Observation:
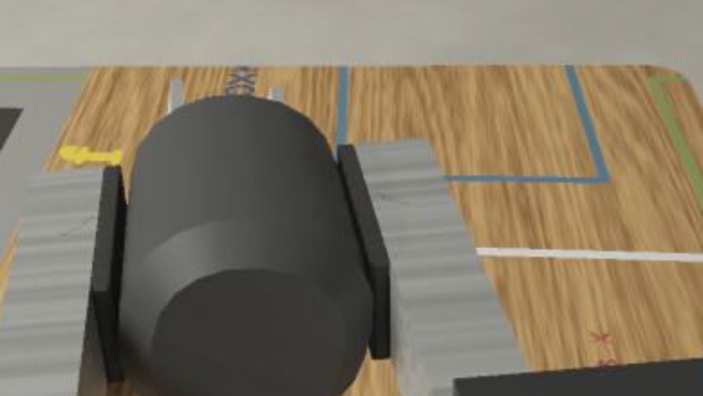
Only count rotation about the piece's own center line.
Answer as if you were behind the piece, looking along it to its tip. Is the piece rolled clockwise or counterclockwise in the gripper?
clockwise
